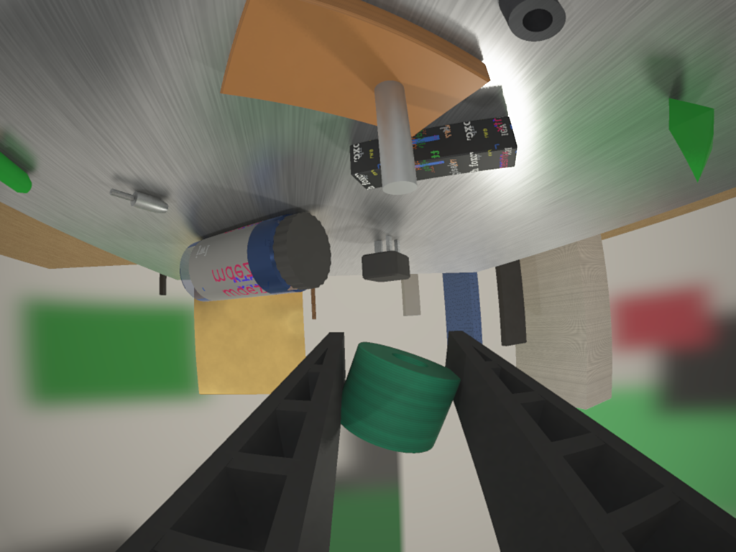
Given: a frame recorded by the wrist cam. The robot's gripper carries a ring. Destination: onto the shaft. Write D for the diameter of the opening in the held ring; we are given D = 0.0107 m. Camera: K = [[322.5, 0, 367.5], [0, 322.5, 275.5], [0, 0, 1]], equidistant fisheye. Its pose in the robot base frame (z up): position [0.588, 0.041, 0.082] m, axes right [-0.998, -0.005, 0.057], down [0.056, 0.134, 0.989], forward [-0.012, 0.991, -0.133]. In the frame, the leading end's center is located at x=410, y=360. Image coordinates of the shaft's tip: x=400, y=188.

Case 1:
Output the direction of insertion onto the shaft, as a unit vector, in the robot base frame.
[0.00, 0.00, -1.00]
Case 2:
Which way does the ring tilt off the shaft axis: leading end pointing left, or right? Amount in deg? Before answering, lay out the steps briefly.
Leading end at x=410, y=360
20 mm back along its center line: x=385, y=424
If it were straight, that would be at x=413, y=429
The difference has a component of 27.5 px left
At about 3.58 px/mm, that's 27.5 / 3.58 = 7.7 mm
Its rear end leans asin(7.7 / 20) = 23° that way, so its leading end points right
=> 23° right
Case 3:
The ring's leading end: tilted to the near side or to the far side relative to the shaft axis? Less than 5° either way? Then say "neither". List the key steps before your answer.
If it were straight, the ring would be seen about 98° from end-on
It's seen about 99° from end-on
Its rear end leans 99 - 98 = 1° to the far side, so its leading end points to the near side
=> neither
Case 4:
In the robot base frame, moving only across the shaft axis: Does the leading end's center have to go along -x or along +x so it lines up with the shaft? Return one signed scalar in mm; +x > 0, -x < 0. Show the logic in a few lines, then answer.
Move right ≈ 0.6 mm, along [-0.99, -0.13, 0.00]
Move to the far side ≈ -2.6 mm, along [-0.13, 0.99, 0.00]
x: 0.6 × -0.99 + -2.6 × -0.13 = -0.3 mm
=> -0.3
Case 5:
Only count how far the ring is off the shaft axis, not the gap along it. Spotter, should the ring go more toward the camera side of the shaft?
Yes
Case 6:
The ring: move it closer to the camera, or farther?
Closer
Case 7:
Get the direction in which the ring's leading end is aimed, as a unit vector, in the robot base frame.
[-0.38, -0.07, -0.92]
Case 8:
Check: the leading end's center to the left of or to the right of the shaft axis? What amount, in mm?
0.6 mm left
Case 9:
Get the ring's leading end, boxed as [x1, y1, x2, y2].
[358, 341, 461, 380]
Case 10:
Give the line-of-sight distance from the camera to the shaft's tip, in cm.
9.3 cm
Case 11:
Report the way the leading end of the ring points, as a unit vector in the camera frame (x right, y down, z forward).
[0.32, -0.94, 0.05]
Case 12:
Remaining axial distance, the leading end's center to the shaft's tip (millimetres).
47.7 mm
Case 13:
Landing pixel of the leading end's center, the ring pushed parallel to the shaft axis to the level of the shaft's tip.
x=398, y=191
